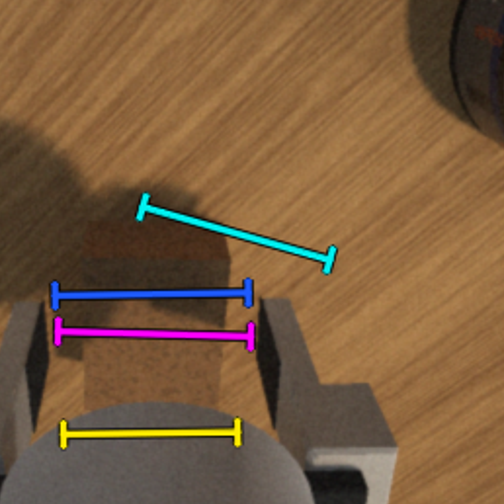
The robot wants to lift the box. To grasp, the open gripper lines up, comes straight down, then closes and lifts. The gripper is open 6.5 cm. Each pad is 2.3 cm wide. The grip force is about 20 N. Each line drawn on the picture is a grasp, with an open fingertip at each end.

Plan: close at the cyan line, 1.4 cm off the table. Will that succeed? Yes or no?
No
